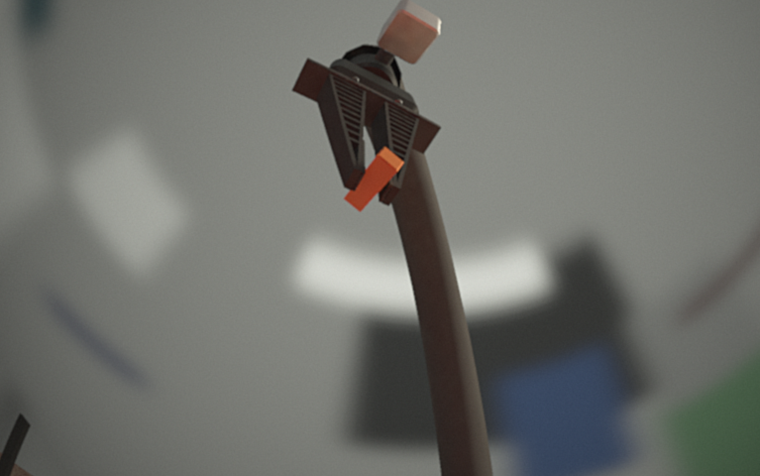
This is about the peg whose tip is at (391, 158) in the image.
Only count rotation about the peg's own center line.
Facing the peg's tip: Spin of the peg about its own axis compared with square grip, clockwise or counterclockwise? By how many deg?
21 deg clockwise
